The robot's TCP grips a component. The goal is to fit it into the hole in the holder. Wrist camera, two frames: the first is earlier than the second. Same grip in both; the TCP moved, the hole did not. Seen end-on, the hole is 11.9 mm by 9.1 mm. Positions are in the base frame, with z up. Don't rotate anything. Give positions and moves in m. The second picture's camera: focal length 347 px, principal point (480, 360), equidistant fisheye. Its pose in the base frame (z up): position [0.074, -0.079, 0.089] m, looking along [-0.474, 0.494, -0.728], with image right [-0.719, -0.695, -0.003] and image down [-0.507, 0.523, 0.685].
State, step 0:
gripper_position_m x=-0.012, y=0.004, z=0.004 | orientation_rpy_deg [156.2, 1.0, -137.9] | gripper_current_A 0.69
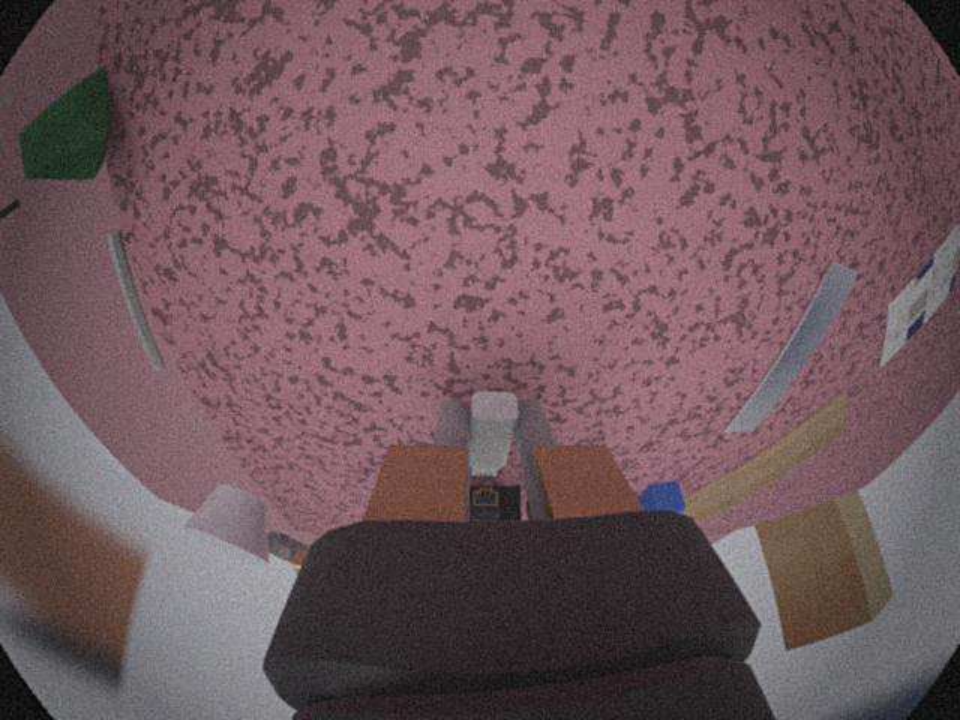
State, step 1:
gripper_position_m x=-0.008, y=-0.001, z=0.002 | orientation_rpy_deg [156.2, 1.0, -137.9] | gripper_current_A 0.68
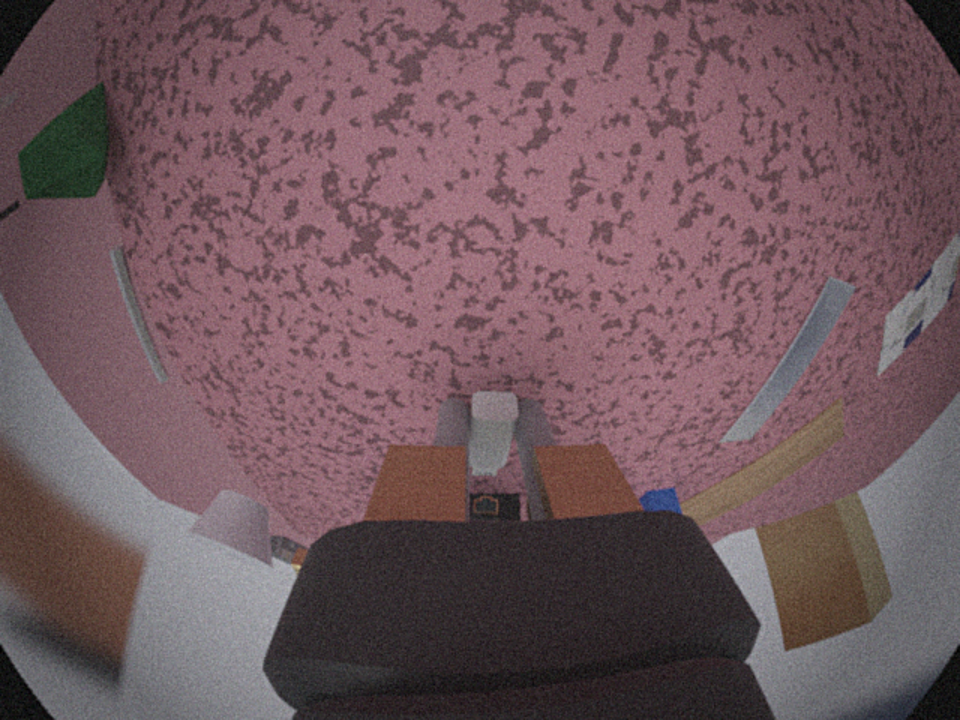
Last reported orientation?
[156.2, 1.0, -137.9]
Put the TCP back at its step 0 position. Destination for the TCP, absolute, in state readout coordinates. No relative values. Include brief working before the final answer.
Now at x=-0.008, y=-0.001, z=0.002
Move by x=-0.004, y=0.005, z=0.002
x: -0.008 - 0.004 = -0.012
y: -0.001 + 0.005 = 0.004
z: 0.002 + 0.002 = 0.004
=> x=-0.012, y=0.004, z=0.004
